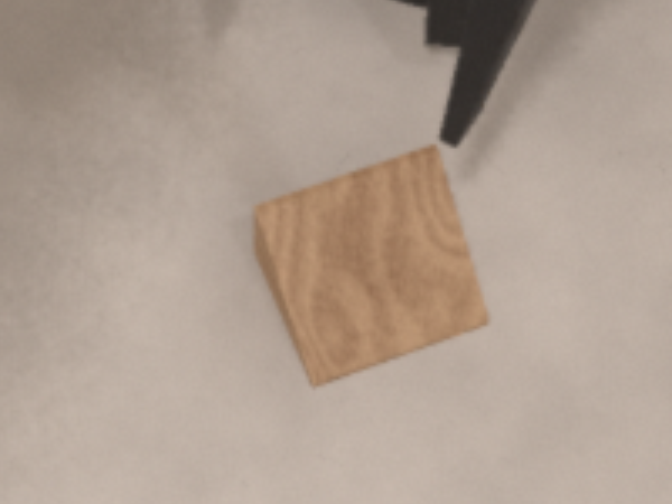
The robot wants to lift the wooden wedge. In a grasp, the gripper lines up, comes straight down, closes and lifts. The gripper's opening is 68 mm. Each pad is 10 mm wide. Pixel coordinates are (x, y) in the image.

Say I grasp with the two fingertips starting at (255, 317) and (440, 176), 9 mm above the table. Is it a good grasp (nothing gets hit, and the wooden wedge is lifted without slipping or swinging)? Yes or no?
Yes
